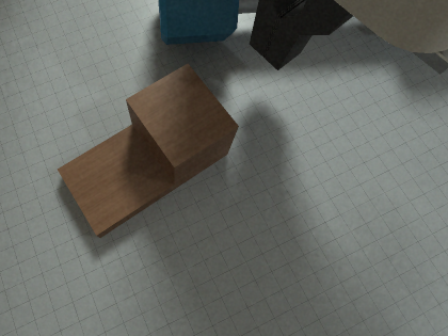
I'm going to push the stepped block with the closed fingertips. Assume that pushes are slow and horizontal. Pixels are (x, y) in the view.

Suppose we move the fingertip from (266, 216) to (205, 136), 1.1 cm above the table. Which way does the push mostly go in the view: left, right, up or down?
up

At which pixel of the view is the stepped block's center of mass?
(164, 142)

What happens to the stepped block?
It slides, and turns counterclockwise by about 25° (seen from above).
